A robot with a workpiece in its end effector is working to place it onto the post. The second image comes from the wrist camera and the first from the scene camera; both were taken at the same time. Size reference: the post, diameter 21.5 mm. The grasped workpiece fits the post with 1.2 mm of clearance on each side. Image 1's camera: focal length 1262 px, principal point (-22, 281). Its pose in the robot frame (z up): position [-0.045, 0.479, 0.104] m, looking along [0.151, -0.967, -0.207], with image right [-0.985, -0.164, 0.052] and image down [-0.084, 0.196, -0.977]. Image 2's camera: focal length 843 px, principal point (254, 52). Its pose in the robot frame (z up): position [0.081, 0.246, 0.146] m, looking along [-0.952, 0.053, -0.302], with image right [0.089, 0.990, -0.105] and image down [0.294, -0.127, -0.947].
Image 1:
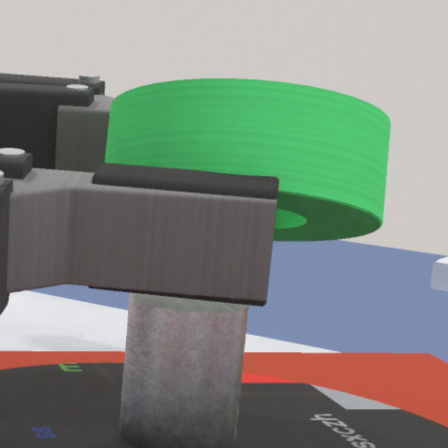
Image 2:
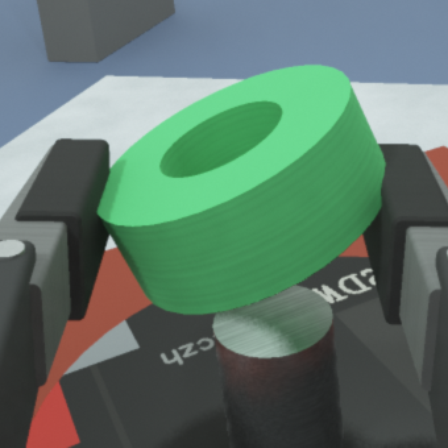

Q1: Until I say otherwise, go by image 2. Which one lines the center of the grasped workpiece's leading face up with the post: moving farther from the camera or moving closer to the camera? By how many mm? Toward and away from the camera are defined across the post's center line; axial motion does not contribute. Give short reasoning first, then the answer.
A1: Image 2: leading end at (263, 219), post at (272, 318)
Image 1: leading end at (238, 216), post at (188, 298)
Let g be the gap along the axis, d the offset away from image 2's camera, and s the offset to the right in image 2
s ≈ 0.3 mm
In image 2 it looks 17.2 mm out along the axis: 0.82 g + 0.58 d = 17.2
In image 1 it looks 7.3 mm across the axis (right is positive): 1.0 d - 0.03 s = 7.3
Solving: g = 15.8 mm, d = 7.3 mm
Final answer: closer, 7.3 mm

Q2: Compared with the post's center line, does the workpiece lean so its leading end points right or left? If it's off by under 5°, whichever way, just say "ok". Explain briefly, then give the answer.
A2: Leading end at (263, 219)
10 mm back along its center line: (239, 174)
If it were straight, that would be at (257, 169)
The difference has a component of 18.0 px left
At about 5.61 px/mm, that's 18.0 / 5.61 = 3.2 mm
Its top leans asin(3.2 / 10) = 19° that way, so its leading end points right
Final answer: right

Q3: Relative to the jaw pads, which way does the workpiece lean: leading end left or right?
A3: right
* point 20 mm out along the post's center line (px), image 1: (198, 189)
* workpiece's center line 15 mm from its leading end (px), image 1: (245, 134)
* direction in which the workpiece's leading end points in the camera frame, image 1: [-0.12, 0.99, -0.11]
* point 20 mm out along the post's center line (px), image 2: (261, 219)
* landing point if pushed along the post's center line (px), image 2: (271, 294)
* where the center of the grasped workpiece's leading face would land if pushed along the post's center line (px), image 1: (229, 302)

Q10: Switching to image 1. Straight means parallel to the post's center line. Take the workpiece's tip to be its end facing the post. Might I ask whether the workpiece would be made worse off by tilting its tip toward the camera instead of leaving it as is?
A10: Yes

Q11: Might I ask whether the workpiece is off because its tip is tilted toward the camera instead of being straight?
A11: Yes
